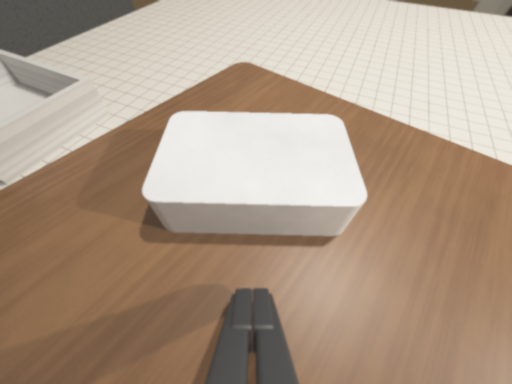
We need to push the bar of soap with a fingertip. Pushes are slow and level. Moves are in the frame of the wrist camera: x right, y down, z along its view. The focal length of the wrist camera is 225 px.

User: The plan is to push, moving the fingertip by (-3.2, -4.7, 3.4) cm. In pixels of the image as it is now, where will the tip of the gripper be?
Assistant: (193, 179)

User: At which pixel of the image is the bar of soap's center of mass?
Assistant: (255, 170)

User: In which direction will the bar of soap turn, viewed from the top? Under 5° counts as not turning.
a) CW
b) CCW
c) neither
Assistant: a

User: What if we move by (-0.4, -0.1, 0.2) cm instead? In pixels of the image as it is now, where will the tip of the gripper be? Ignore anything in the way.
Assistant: (241, 294)
